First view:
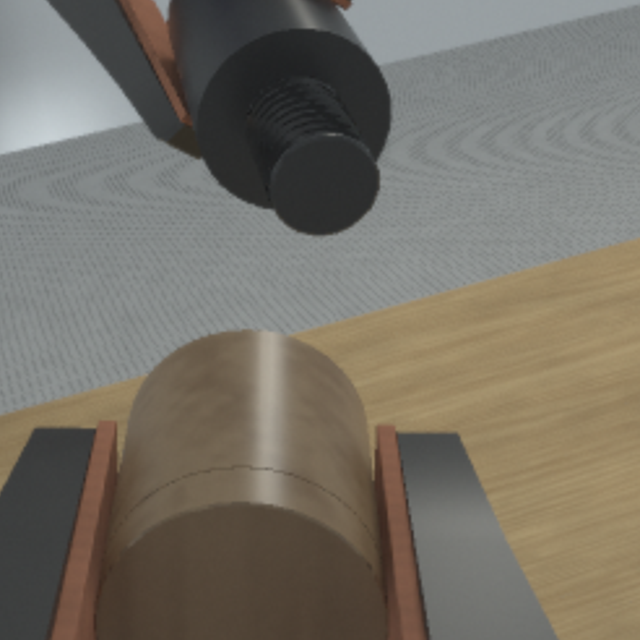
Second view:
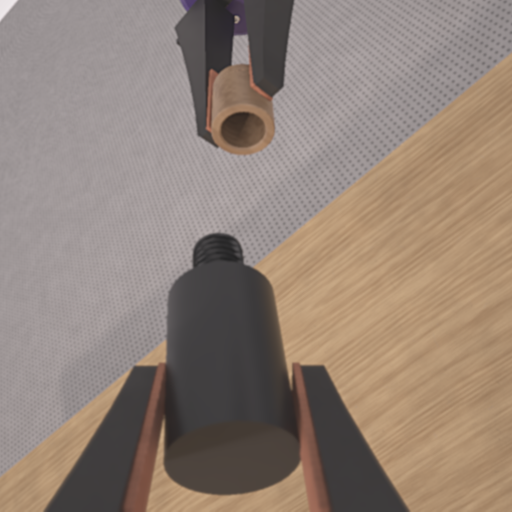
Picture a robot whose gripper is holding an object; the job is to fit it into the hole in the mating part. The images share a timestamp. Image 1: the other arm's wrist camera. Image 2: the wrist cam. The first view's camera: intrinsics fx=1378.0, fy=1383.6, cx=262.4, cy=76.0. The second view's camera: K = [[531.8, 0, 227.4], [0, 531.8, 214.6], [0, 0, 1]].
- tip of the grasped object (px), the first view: [325, 187]
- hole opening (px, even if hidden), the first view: [247, 434]
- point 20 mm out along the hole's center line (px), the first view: [251, 334]
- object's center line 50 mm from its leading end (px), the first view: [263, 53]
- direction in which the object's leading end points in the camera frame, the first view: [0.17, 0.38, -0.91]
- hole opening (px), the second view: [243, 131]
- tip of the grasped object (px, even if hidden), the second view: [217, 251]
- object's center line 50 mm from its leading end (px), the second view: [227, 388]
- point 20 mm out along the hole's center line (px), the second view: [244, 166]
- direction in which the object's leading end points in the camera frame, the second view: [-0.06, -0.59, 0.80]
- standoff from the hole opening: 53.8 mm
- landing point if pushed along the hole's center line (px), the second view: [219, 141]
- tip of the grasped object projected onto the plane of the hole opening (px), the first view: [344, 405]

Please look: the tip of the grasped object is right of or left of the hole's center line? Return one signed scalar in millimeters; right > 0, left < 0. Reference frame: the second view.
-8.8

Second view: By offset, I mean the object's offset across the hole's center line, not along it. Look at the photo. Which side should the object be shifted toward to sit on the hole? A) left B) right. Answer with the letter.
B

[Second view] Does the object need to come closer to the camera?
Yes.

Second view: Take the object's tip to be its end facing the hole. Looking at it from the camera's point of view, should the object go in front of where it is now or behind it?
front

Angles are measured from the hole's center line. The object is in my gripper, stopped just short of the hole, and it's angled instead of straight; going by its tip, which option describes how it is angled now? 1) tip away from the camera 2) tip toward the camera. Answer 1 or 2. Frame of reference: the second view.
1

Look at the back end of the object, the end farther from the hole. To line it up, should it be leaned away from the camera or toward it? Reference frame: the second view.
Away

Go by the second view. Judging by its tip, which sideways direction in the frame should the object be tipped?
Right

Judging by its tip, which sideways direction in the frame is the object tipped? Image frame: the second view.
Left
